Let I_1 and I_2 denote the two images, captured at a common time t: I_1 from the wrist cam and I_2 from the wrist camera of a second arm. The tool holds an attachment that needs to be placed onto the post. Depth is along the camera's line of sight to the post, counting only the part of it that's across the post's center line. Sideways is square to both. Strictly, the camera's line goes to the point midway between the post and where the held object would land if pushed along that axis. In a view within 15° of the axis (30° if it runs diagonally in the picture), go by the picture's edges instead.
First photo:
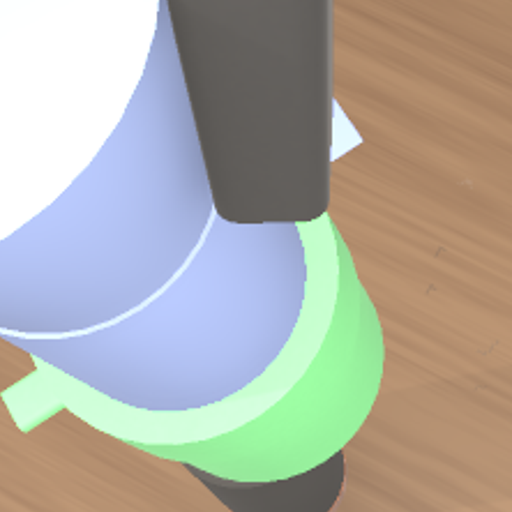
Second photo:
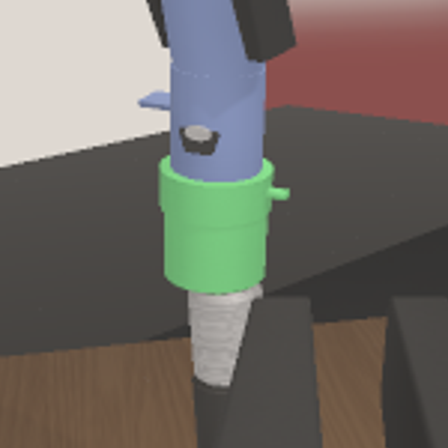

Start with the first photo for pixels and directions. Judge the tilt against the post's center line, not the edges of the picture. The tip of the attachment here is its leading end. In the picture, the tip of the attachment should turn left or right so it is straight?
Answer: left
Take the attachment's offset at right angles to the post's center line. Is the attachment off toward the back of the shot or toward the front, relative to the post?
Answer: Toward the front
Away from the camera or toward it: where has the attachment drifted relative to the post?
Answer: Toward it
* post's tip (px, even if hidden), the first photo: (214,356)
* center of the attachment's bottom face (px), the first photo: (262,359)
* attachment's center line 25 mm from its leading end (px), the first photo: (201,303)
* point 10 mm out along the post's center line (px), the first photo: (202,336)
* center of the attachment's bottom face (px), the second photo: (214,271)
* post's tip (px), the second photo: (224,284)
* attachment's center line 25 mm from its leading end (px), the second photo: (216,192)
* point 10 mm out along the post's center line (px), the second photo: (222,252)
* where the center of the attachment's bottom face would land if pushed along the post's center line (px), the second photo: (215,278)
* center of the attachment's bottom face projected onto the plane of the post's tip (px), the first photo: (264,363)
